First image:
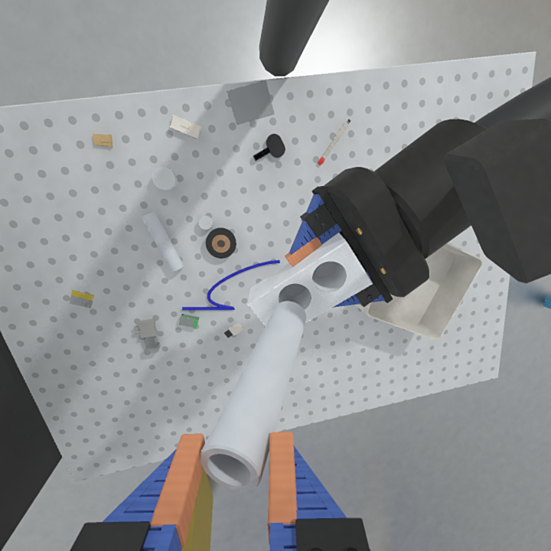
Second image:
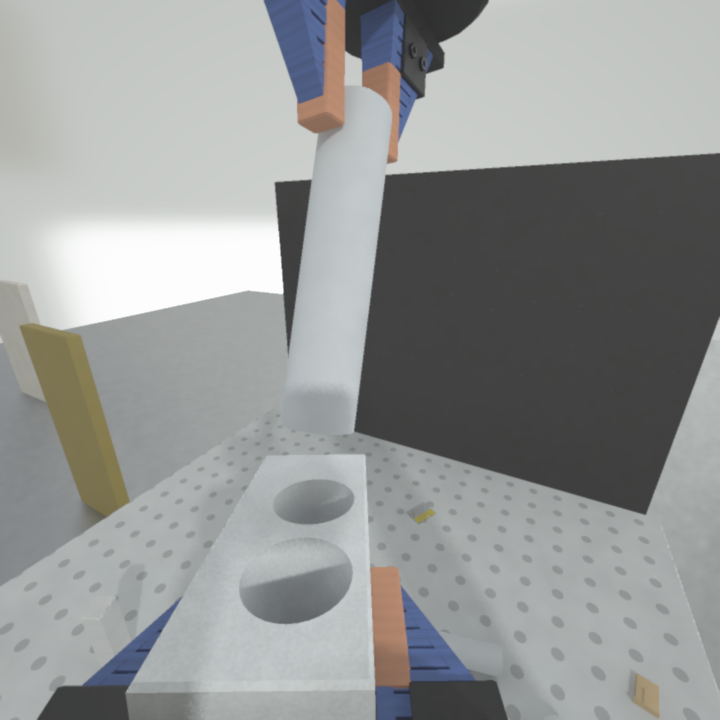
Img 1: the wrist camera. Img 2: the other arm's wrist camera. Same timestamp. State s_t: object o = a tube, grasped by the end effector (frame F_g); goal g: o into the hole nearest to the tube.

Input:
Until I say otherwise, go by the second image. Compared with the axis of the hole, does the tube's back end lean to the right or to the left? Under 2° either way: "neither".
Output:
right
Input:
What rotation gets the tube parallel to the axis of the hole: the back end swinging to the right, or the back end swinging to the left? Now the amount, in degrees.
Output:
9° left
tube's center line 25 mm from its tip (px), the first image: (280, 339)
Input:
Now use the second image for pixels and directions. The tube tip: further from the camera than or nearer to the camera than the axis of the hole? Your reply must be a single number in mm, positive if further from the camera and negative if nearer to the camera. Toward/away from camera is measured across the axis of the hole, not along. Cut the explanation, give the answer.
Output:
+4.7
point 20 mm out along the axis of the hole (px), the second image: (311, 432)
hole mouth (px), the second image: (314, 499)
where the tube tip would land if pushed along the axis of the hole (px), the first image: (288, 301)
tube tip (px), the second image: (317, 427)
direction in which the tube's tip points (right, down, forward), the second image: [-0.12, 0.99, -0.05]
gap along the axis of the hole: 19.7 mm
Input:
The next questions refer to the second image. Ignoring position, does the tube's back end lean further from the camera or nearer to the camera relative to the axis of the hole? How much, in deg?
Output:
11° further
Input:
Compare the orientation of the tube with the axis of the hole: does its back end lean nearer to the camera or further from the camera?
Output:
further
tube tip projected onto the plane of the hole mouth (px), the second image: (319, 490)
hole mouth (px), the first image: (294, 298)
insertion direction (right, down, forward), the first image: [0.00, -0.39, 0.92]
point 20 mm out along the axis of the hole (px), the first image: (296, 313)
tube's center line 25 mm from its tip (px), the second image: (327, 342)
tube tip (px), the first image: (289, 316)
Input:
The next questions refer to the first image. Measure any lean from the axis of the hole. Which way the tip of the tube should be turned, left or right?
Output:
It should be turned to the left.
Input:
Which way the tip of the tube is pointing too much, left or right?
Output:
It points too much to the right.
